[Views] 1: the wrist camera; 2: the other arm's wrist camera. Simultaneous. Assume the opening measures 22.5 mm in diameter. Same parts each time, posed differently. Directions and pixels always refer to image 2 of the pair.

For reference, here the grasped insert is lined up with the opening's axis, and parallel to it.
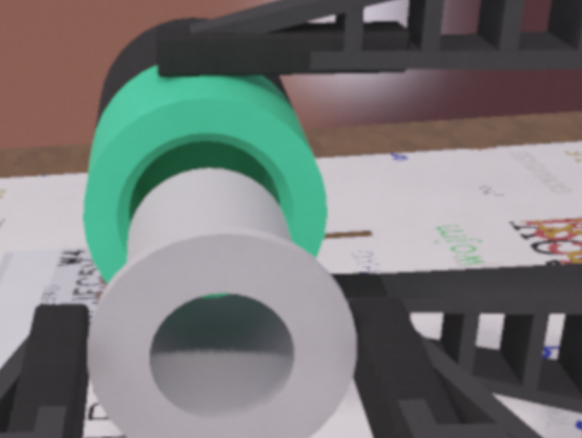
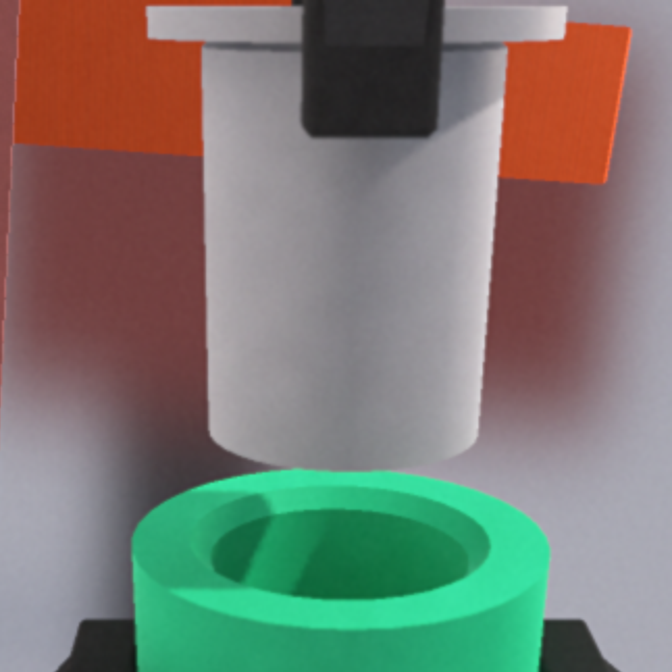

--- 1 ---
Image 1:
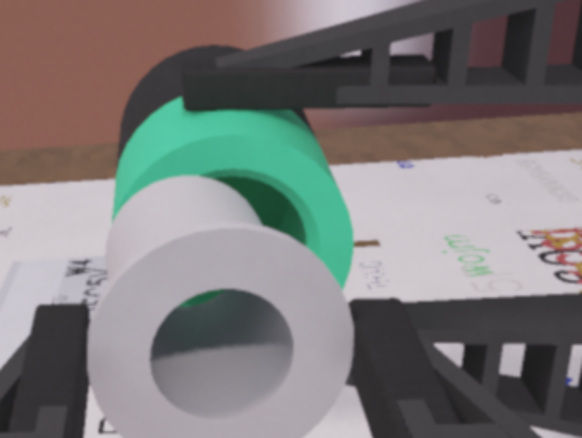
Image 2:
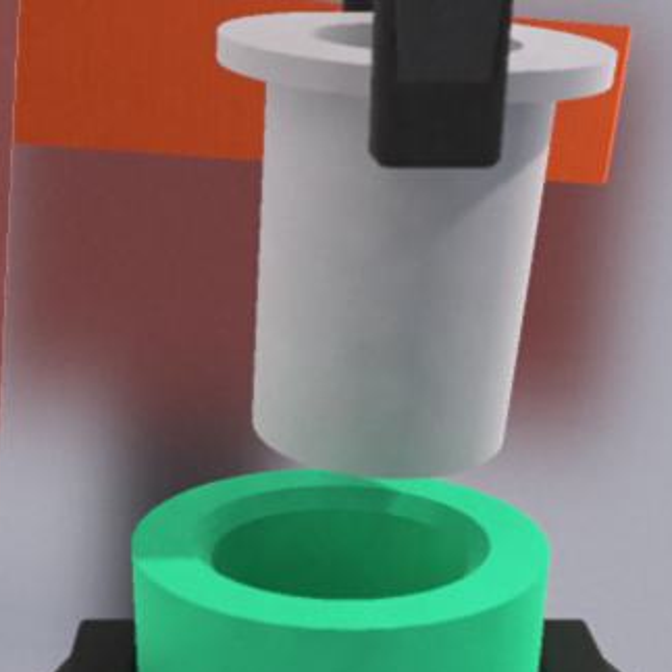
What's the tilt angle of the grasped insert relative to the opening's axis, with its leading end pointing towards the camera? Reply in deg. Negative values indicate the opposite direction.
-5.7
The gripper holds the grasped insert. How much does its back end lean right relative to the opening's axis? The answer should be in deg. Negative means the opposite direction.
+3.0
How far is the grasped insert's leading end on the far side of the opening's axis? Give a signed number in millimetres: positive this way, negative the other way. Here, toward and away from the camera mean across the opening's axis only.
+7.3
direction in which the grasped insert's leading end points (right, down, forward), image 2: [-0.04, 0.85, 0.53]

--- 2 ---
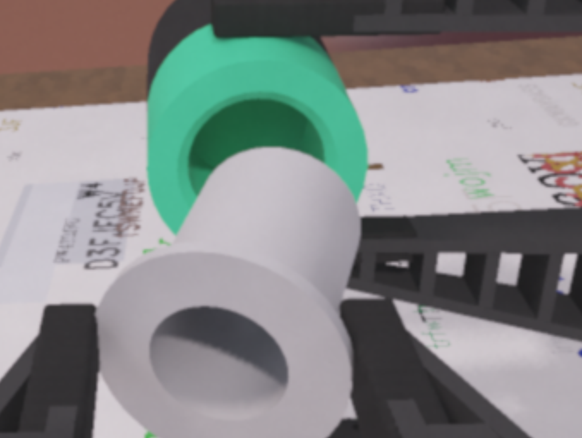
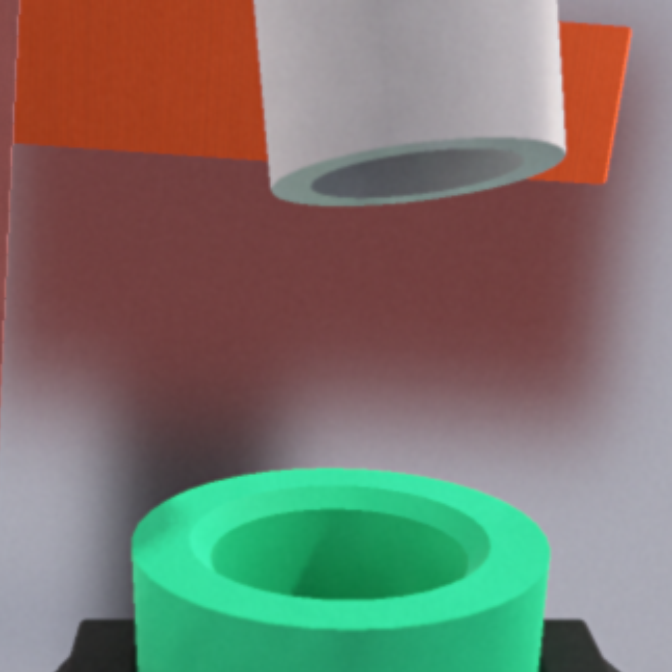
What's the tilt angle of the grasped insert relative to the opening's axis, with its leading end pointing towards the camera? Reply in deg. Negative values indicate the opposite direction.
+17.7
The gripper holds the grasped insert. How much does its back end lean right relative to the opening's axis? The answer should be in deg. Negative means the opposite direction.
-7.0
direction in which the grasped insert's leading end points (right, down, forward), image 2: [0.09, 0.99, 0.14]

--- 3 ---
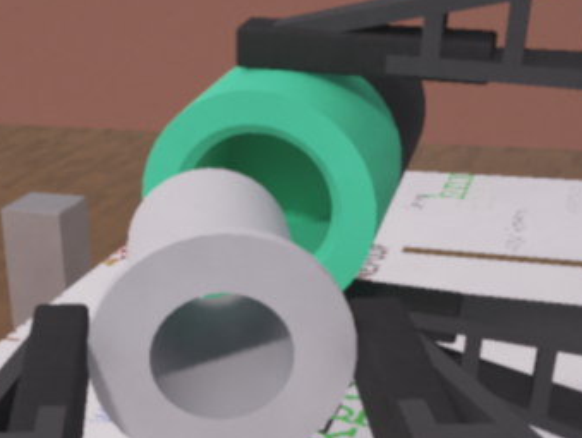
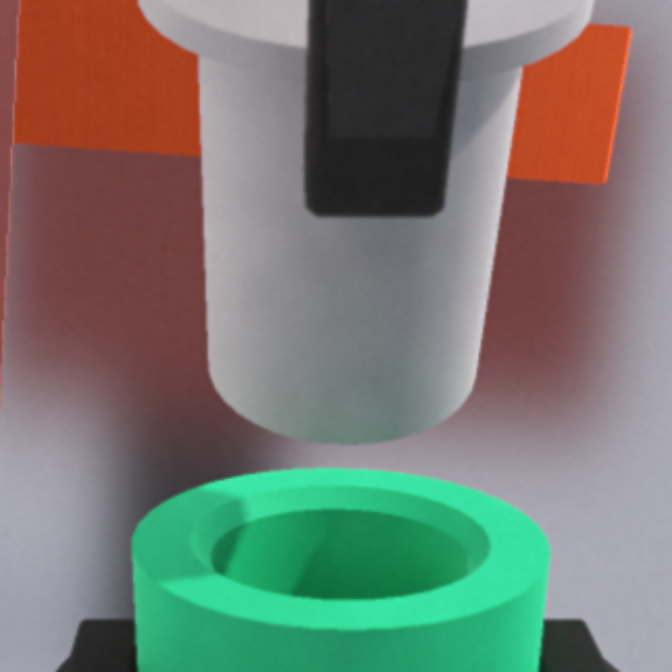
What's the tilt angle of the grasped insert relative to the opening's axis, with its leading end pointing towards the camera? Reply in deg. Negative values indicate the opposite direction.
-20.4
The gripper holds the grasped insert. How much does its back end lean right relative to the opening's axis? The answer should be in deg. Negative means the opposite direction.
+1.5
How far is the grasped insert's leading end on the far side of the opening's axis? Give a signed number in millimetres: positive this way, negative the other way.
+2.6
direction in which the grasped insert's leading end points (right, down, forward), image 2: [0.00, 0.69, 0.73]

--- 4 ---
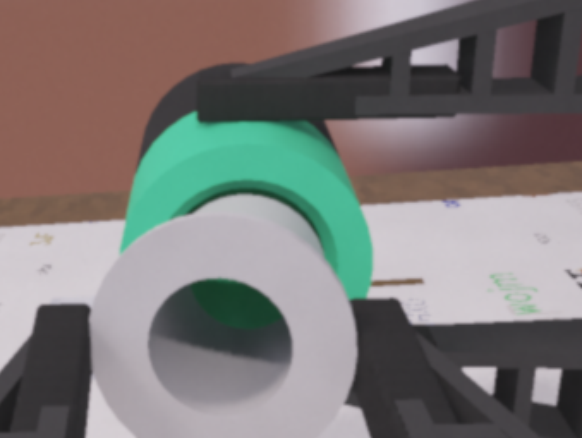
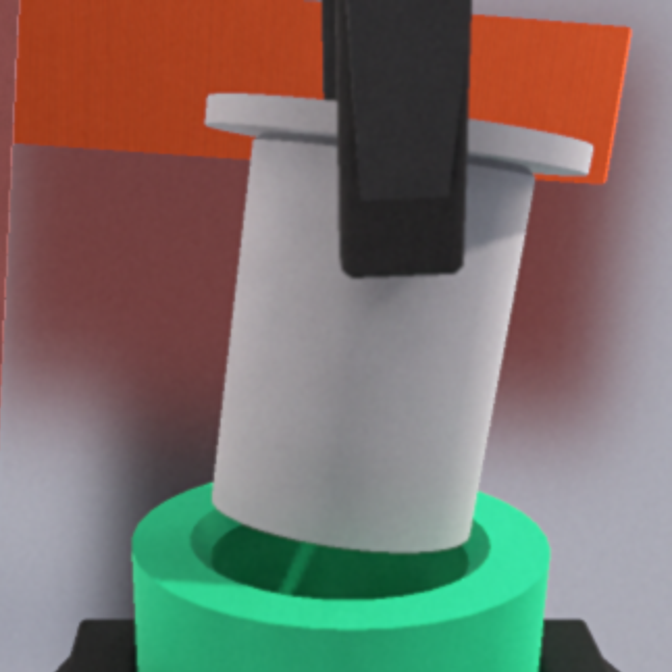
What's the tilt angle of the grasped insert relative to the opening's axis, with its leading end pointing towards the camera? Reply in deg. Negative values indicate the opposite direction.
+7.8
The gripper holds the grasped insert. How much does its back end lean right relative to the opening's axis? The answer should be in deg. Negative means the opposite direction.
+6.7
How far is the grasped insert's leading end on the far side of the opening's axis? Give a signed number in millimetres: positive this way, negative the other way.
0.0
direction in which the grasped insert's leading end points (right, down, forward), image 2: [-0.13, 0.94, 0.32]

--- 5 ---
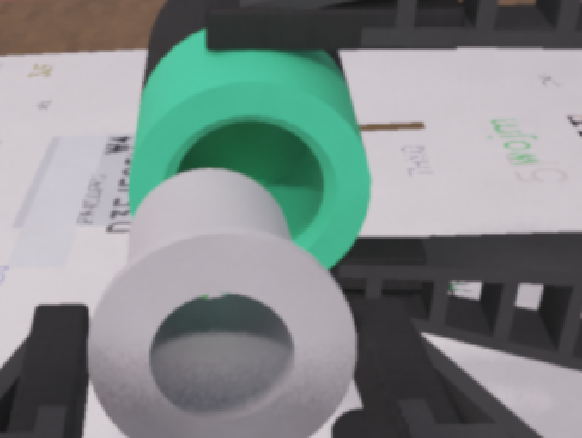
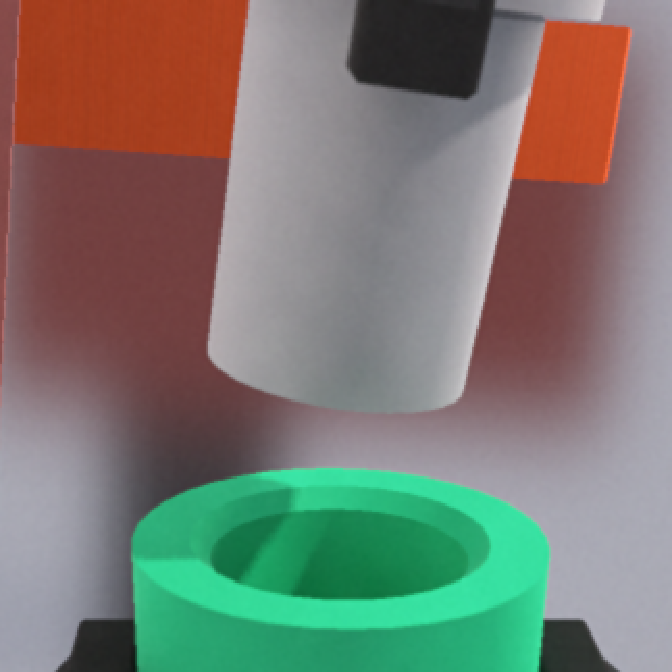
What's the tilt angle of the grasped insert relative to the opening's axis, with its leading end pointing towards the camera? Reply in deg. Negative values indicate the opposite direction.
-2.5
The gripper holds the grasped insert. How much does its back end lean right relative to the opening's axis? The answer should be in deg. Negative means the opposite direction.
+8.1
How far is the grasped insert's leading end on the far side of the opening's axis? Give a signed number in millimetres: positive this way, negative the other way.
+5.9
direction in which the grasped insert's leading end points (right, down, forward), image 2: [-0.14, 0.86, 0.48]
